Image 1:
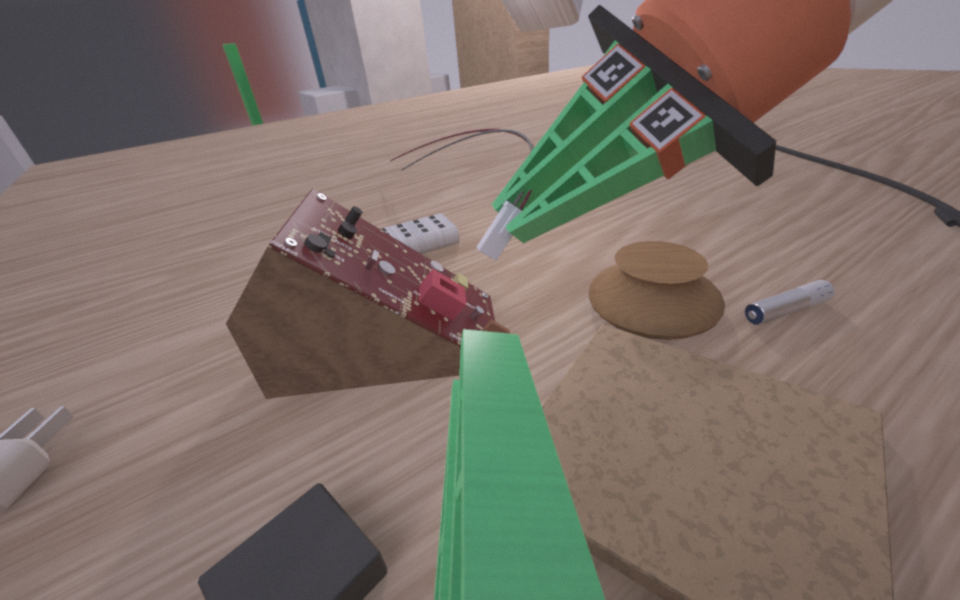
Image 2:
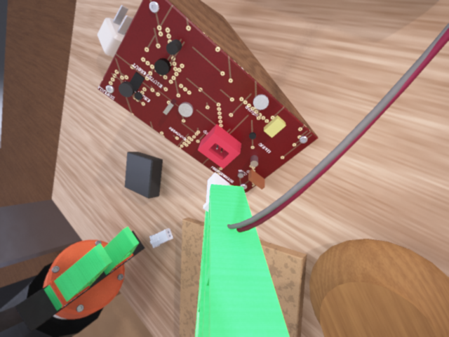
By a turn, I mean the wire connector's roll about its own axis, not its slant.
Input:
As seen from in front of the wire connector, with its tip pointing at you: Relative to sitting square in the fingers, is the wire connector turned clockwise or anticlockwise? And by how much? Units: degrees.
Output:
32° anticlockwise

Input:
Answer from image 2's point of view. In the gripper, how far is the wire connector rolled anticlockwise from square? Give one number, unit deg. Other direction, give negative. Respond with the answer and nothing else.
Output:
-32

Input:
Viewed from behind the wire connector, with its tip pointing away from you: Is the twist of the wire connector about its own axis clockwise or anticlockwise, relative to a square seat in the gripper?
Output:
Clockwise

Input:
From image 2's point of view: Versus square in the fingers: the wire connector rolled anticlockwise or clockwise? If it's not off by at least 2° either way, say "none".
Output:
Clockwise
